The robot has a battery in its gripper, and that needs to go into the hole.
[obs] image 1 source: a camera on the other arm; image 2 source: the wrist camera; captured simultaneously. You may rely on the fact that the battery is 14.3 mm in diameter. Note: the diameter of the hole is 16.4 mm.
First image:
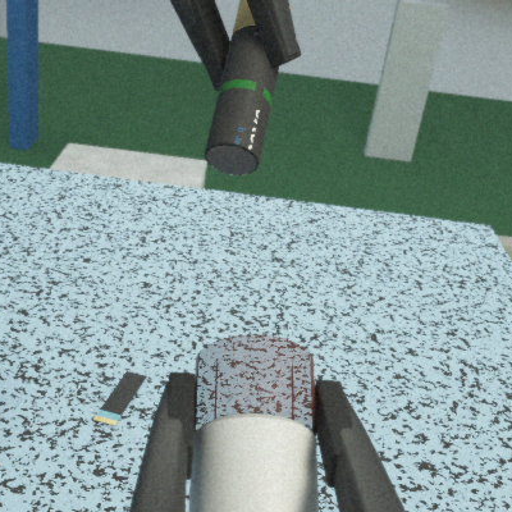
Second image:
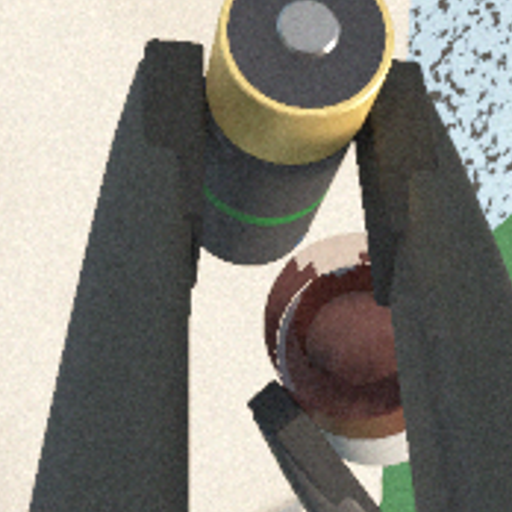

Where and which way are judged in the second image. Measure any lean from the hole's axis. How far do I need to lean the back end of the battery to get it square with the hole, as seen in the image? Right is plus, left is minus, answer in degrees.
-12°
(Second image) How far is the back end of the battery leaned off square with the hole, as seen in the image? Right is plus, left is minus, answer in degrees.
12°
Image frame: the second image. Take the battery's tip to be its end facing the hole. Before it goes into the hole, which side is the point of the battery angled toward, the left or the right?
It's angled toward the left.
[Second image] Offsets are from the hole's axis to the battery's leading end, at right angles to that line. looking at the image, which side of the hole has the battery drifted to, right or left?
left
